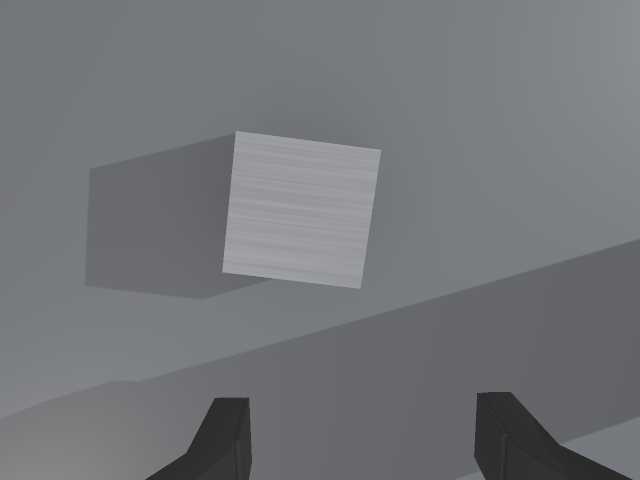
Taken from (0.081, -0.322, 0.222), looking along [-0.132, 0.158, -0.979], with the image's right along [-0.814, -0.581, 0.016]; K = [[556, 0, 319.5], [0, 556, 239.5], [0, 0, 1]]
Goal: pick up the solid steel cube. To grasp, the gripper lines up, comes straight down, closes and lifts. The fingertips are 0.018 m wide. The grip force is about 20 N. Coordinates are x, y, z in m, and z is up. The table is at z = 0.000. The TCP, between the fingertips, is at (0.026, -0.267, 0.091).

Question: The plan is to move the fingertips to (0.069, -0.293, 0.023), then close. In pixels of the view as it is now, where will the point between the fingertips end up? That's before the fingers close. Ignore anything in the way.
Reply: (293, 210)

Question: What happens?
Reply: It's held firmly, and lifts cleanly.
